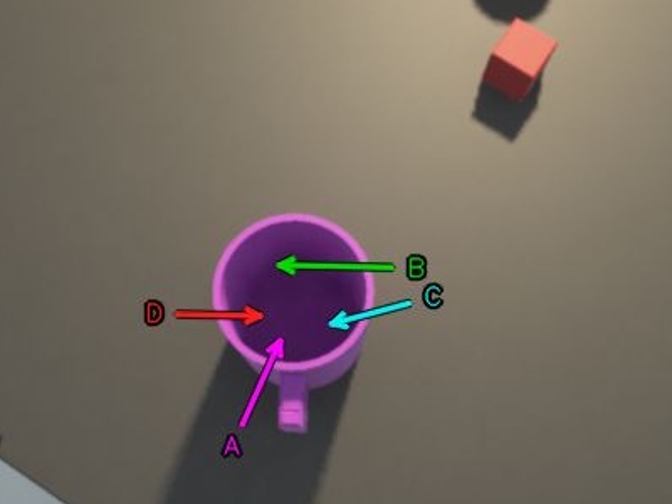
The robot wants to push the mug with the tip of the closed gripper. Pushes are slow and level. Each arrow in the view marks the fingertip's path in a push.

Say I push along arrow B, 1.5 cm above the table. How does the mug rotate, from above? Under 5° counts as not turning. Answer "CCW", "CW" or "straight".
CCW
